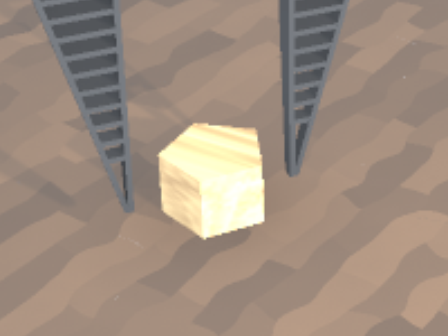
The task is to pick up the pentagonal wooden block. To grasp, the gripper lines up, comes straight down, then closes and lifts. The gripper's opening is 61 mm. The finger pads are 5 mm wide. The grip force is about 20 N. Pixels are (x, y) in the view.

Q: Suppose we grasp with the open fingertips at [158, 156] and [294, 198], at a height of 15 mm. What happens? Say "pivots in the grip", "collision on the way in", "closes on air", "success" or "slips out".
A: success
